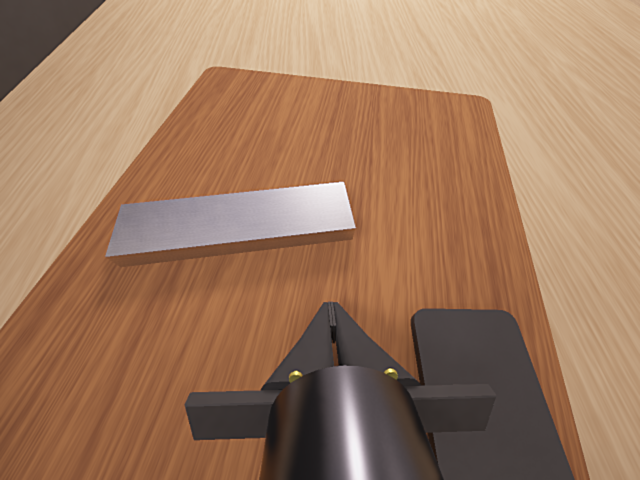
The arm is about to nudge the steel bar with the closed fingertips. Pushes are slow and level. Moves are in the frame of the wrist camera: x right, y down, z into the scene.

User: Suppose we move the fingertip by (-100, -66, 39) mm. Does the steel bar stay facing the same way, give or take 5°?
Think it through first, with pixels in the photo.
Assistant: The push goes from (330, 309) to (199, 211).
In the photo, it goes mostly left.
The center of mass is at (238, 222).
The push's line passes below the center of mass.
Pushing left, below the center of mass, turns it clockwise.
Answer: No.
